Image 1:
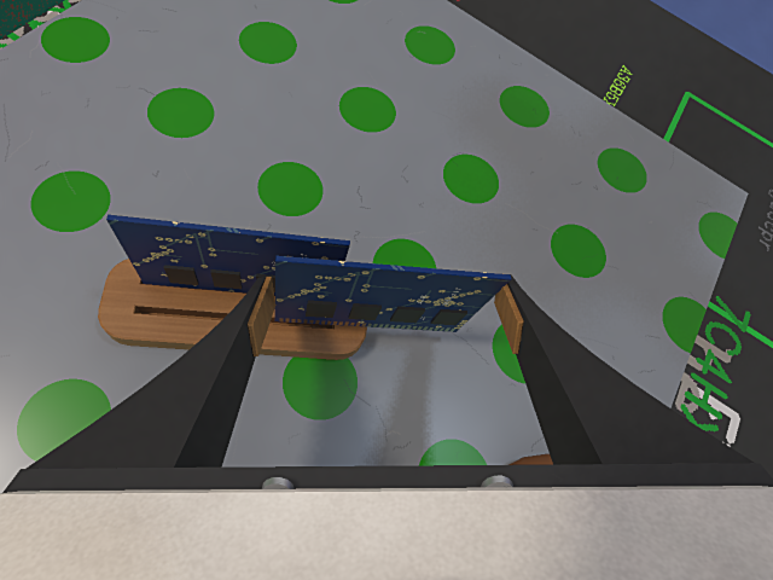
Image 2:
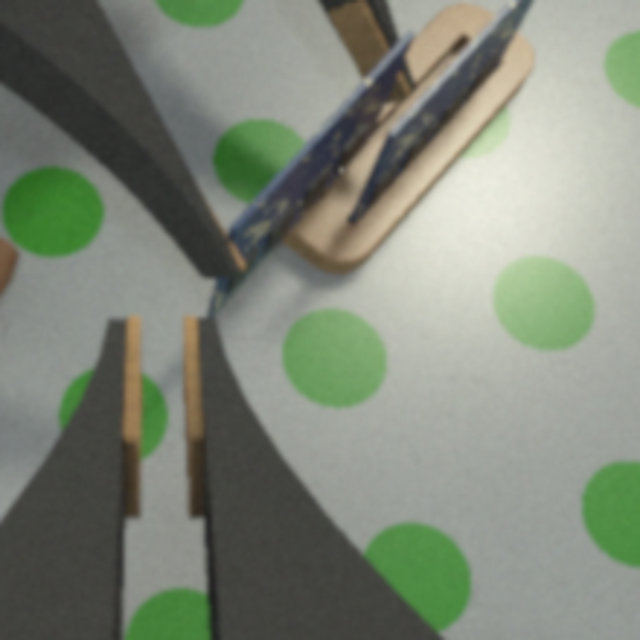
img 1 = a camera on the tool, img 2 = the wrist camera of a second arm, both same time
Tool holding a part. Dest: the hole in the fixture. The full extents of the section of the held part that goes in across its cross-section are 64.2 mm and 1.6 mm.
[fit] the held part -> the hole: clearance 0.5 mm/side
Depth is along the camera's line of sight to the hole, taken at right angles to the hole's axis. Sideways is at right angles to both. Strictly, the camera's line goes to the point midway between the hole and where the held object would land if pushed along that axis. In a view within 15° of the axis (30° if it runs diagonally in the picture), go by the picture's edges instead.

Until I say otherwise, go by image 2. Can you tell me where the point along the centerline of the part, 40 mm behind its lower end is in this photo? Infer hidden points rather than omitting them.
(320, 143)
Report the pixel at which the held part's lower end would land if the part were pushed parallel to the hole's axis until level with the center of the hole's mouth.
(289, 230)
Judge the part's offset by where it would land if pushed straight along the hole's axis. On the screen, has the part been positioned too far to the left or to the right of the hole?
It has been positioned too far to the left.
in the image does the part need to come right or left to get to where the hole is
right
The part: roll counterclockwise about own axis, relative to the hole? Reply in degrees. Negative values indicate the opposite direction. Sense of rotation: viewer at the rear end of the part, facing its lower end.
1
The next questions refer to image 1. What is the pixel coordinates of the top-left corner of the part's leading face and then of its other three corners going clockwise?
(278, 317), (452, 327), (452, 332), (278, 321)
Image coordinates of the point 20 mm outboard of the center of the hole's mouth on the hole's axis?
(233, 295)
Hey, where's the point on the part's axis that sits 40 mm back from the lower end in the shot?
(392, 278)
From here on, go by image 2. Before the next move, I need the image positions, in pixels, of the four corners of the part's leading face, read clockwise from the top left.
(361, 143), (366, 147), (214, 317), (209, 313)
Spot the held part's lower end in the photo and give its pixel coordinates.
(290, 227)
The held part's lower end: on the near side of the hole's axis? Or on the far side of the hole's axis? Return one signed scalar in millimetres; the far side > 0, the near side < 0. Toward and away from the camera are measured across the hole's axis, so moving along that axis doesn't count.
-42
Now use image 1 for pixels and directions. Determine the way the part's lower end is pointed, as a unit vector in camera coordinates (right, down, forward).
[-0.19, 0.39, 0.90]
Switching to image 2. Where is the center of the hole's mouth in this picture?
(394, 114)
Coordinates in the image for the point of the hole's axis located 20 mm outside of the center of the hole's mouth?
(414, 69)
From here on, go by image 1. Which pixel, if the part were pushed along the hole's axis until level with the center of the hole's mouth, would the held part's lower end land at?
(367, 326)
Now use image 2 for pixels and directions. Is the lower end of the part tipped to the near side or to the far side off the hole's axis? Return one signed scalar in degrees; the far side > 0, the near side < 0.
0
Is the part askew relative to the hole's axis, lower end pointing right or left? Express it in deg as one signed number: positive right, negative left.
0
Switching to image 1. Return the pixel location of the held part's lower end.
(368, 325)
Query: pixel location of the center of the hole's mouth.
(237, 317)
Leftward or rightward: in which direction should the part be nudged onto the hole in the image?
Leftward
